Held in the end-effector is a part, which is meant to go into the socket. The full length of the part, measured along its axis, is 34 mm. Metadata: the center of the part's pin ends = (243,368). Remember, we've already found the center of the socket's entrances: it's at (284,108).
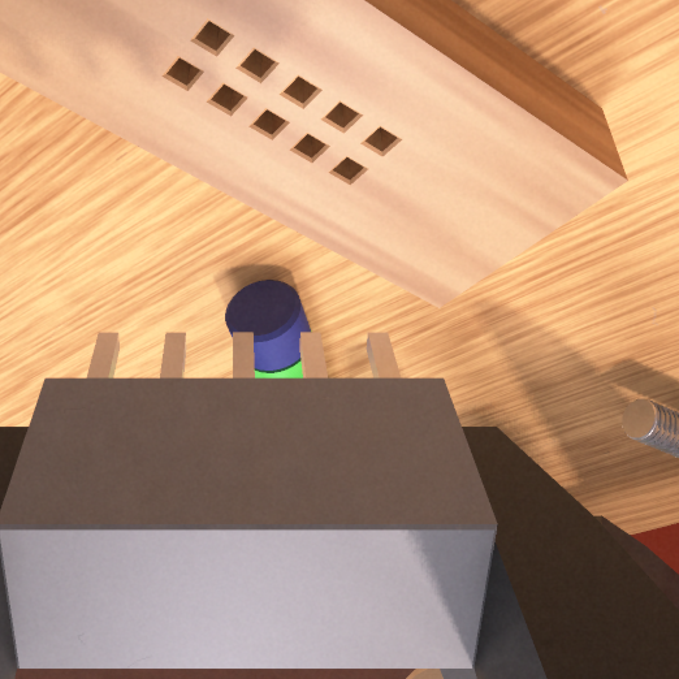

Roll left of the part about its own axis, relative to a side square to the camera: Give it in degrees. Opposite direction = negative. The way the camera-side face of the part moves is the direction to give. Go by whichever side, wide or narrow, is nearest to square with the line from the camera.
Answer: -1
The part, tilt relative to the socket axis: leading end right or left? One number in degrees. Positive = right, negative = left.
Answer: -3
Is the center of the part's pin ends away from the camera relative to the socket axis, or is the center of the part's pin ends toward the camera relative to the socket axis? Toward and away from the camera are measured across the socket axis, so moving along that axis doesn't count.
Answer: Away
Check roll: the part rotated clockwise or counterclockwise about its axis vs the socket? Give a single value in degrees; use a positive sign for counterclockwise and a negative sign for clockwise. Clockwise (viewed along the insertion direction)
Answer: +35
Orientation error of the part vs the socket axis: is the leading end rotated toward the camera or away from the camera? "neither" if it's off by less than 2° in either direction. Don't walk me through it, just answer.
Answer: Away
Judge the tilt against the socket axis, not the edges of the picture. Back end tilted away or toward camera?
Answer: toward
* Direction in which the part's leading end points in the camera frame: [0.00, -0.42, 0.91]
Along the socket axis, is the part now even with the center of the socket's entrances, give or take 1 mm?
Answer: No
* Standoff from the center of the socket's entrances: 44.8 mm
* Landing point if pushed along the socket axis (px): (260,128)
